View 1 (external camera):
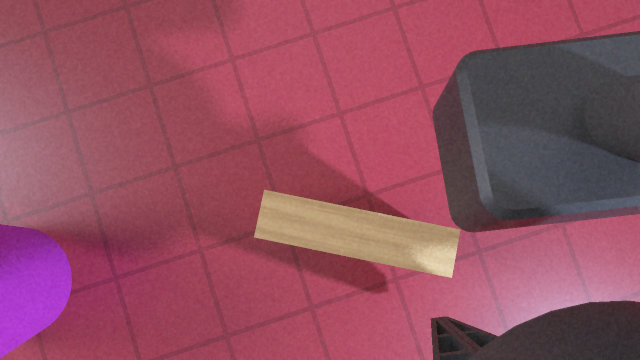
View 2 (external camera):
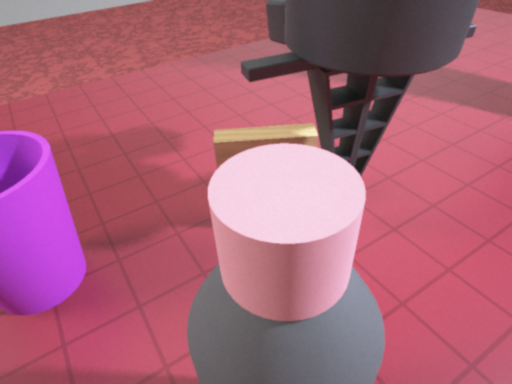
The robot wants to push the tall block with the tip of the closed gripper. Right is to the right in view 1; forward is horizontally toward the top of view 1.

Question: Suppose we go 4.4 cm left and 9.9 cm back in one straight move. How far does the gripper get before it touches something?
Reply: About 8.2 cm
